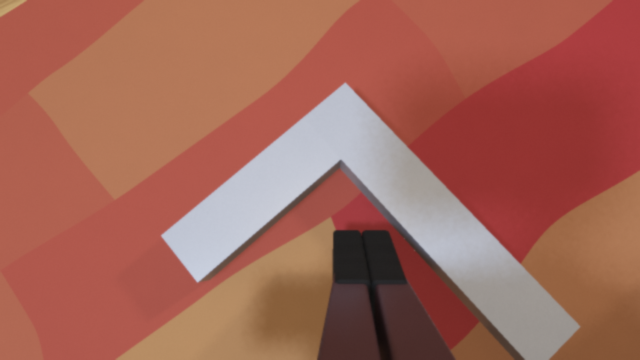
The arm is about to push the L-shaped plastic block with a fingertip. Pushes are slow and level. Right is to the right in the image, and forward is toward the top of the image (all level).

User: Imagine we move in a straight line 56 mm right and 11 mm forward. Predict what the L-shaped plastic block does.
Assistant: It slides, and turns counterclockwise by about 30° (seen from above).
